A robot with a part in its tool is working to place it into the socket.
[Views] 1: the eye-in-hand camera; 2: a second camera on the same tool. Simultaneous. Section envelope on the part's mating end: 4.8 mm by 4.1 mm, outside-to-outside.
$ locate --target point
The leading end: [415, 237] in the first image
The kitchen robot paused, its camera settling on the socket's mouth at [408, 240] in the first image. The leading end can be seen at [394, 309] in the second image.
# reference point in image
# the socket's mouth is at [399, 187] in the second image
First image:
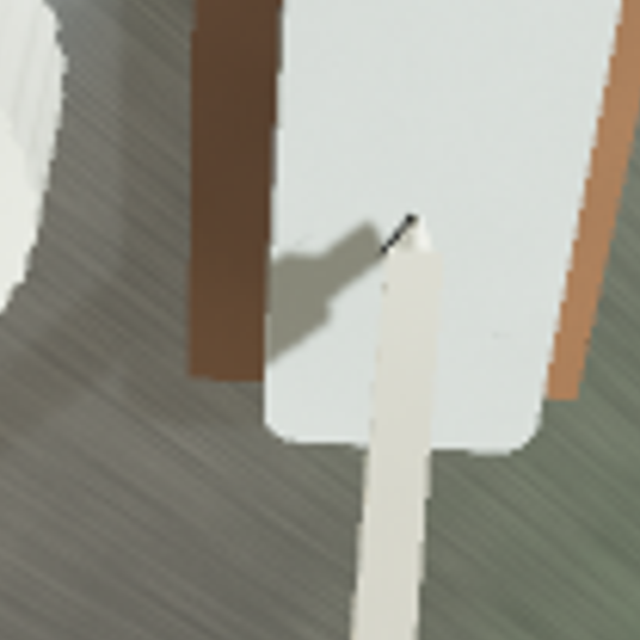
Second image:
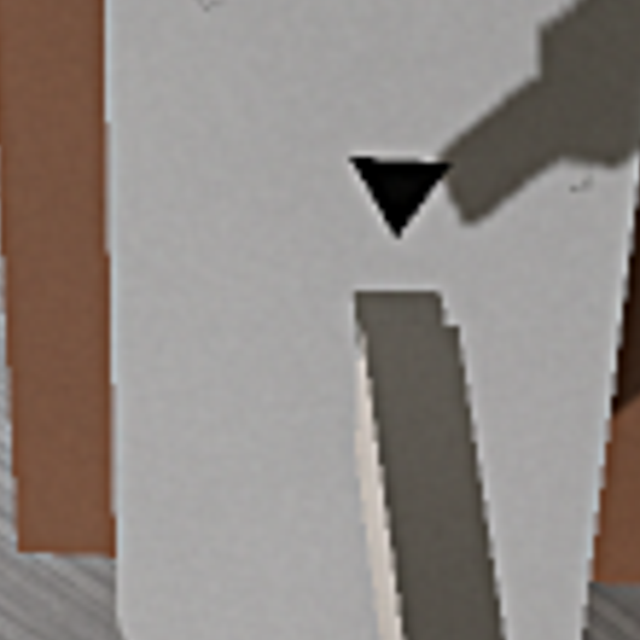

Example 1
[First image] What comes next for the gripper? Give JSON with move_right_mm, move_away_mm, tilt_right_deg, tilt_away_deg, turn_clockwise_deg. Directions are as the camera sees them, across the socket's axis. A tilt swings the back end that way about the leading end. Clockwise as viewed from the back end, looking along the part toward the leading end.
{"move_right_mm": -0.7, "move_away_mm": 3.8, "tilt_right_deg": 5, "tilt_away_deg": -1, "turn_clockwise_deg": 0}
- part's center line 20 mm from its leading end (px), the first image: [404, 370]
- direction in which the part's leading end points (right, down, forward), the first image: [0.08, -0.76, 0.65]
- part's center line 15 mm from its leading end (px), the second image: [417, 467]
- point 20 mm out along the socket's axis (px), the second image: [395, 399]
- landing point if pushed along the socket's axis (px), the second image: [395, 250]
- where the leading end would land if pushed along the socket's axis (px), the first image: [412, 204]

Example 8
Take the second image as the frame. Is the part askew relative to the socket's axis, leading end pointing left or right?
left
